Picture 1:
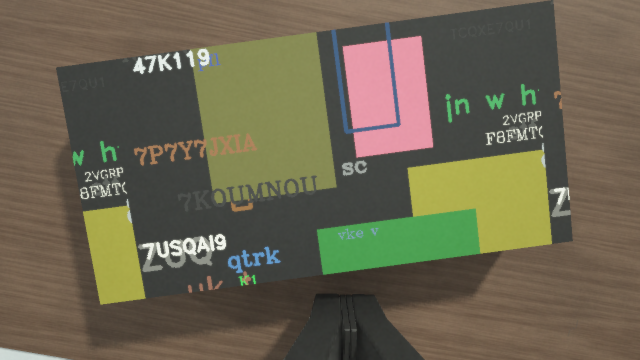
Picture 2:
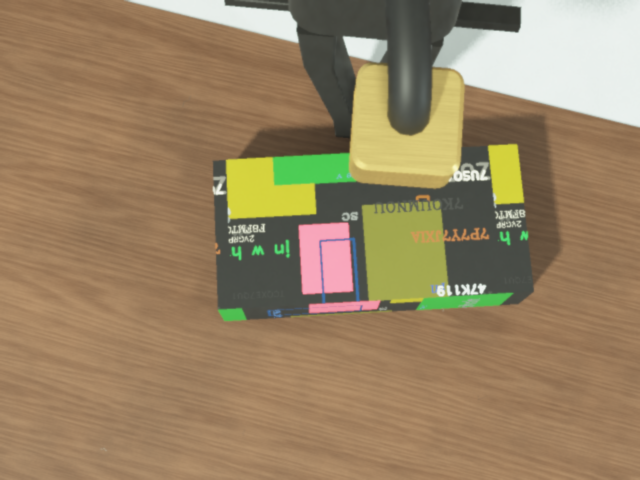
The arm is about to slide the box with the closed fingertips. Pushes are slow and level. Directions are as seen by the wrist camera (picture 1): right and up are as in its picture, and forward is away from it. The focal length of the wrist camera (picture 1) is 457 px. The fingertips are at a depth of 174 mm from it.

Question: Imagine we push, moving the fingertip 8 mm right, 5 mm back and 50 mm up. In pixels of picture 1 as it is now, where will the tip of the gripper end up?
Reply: (366, 191)

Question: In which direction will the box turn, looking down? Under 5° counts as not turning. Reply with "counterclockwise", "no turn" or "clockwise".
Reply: counterclockwise

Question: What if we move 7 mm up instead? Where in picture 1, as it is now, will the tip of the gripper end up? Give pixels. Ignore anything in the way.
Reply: (344, 305)

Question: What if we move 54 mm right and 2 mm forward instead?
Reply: (485, 321)

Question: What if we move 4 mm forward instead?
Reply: (343, 319)

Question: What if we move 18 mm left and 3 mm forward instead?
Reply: (297, 321)
